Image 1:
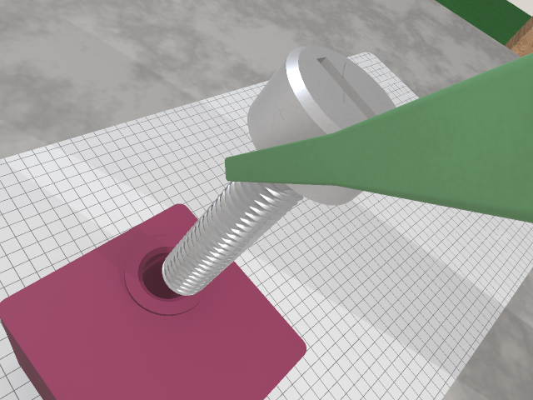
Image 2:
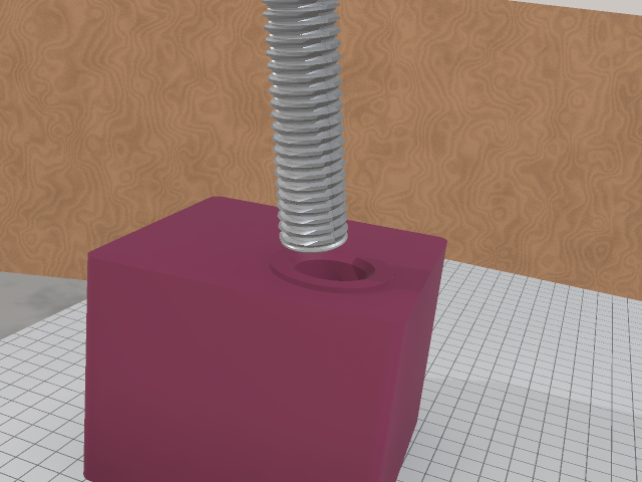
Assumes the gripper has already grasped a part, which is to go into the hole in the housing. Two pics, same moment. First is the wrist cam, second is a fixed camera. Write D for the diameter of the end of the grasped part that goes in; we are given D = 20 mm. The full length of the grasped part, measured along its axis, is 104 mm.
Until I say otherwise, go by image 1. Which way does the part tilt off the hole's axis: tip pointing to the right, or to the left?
Left

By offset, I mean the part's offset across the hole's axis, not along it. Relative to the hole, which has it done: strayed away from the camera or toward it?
toward

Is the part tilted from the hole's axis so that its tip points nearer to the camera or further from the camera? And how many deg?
Nearer, 5°
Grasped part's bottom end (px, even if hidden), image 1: (183, 273)
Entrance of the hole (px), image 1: (168, 273)
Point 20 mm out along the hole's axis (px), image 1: (177, 251)
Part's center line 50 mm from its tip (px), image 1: (244, 211)
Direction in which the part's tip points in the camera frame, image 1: [-0.52, 0.53, 0.67]
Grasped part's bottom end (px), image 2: (314, 239)
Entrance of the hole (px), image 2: (331, 265)
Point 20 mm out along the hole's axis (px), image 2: (339, 198)
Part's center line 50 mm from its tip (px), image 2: (304, 62)
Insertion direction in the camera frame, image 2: [-0.11, 0.95, 0.29]
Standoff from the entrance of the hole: 7.2 mm
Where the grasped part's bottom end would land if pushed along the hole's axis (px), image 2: (311, 263)
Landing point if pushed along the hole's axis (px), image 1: (180, 280)
